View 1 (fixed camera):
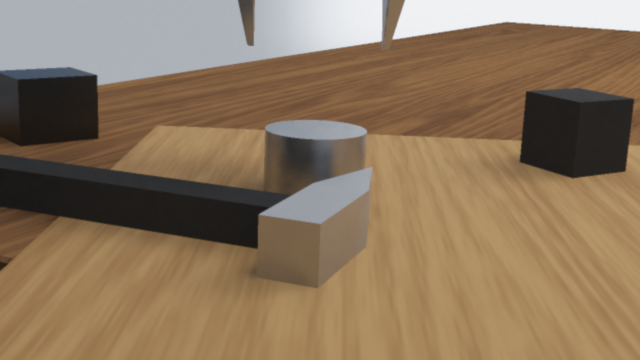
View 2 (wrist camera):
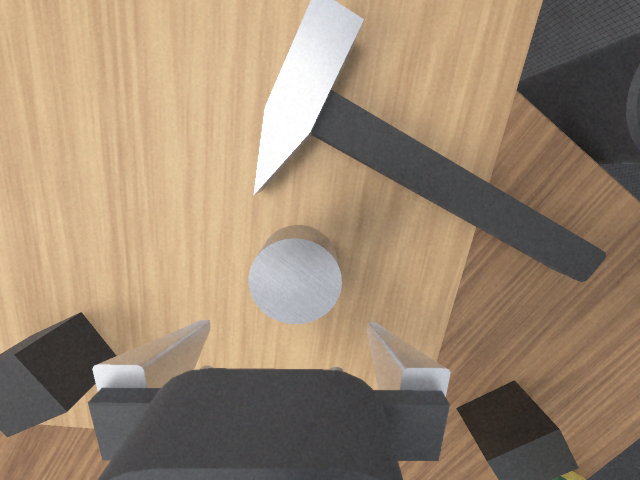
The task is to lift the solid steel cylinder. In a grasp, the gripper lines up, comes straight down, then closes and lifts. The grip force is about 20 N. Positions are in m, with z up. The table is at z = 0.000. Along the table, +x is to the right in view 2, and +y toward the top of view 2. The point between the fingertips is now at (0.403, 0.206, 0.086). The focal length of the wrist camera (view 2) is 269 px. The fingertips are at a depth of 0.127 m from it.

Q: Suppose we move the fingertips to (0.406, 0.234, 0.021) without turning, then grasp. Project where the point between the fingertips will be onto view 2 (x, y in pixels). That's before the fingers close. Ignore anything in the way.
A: (301, 233)

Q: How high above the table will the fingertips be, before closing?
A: 0.021 m

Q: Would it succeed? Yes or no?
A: No
